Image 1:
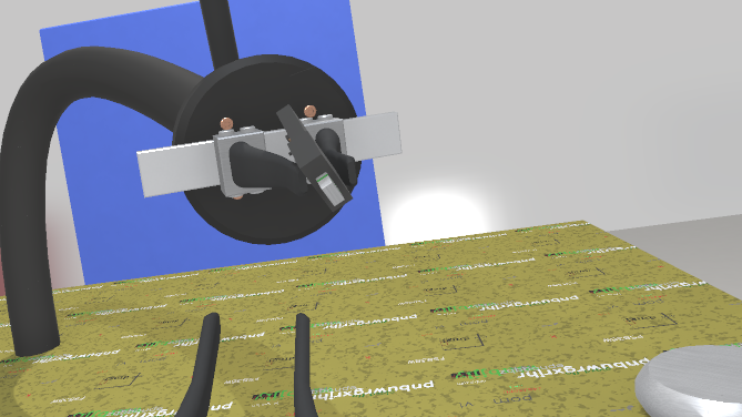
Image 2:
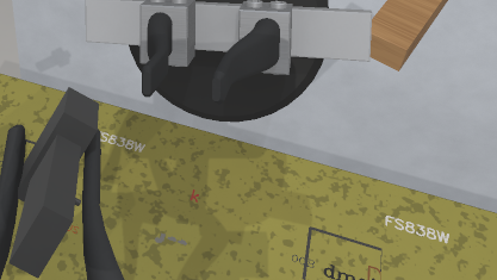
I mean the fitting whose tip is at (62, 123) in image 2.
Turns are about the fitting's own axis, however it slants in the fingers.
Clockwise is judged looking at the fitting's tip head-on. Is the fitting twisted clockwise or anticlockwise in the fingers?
Anticlockwise
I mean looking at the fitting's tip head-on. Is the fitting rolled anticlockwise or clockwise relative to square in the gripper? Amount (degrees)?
29° anticlockwise
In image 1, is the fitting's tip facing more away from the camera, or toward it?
Toward
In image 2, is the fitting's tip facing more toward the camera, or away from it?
Away
